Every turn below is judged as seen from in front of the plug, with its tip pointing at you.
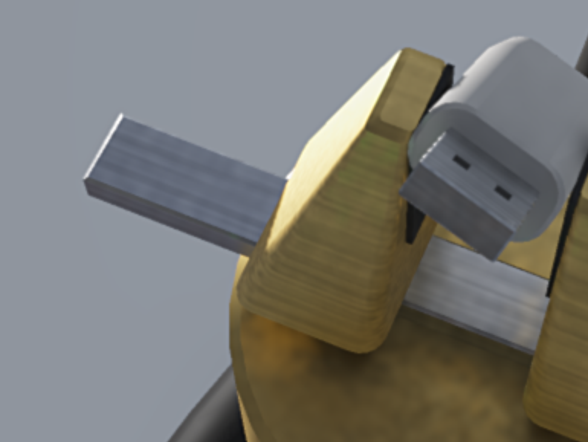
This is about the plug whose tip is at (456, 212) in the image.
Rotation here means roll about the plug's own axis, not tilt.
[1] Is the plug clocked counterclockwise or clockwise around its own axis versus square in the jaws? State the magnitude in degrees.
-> clockwise, 17 degrees
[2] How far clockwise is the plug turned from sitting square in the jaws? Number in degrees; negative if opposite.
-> +17
